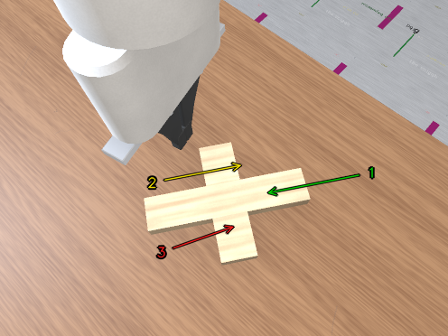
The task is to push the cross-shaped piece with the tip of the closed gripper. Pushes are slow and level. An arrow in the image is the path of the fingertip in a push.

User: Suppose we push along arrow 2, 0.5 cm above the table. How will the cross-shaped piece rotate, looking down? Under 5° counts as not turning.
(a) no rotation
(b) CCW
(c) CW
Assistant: c
